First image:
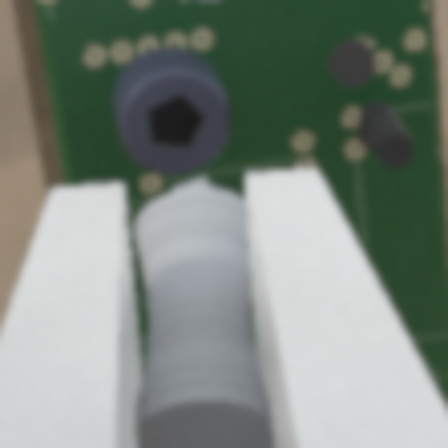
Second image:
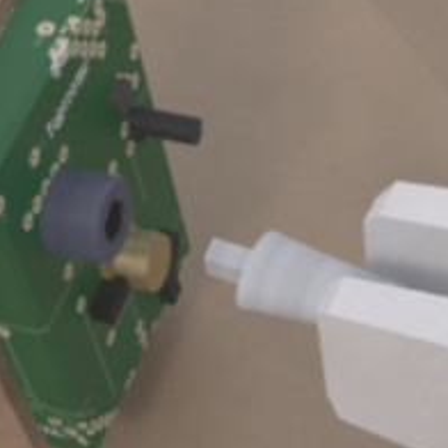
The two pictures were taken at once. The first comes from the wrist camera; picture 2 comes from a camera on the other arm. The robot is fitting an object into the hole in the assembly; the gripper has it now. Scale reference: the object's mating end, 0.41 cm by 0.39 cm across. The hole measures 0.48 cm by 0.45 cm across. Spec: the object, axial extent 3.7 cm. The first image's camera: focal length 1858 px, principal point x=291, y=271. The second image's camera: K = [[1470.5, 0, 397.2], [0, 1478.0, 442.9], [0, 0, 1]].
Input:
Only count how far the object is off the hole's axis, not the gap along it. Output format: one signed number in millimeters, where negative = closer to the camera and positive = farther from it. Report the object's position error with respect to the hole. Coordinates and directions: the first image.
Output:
2
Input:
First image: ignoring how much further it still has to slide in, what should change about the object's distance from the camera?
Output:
make it closer
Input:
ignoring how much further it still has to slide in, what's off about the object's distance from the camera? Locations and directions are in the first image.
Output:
it's too far
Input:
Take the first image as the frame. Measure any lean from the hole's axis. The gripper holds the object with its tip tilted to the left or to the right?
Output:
The tip is tilted to the right.
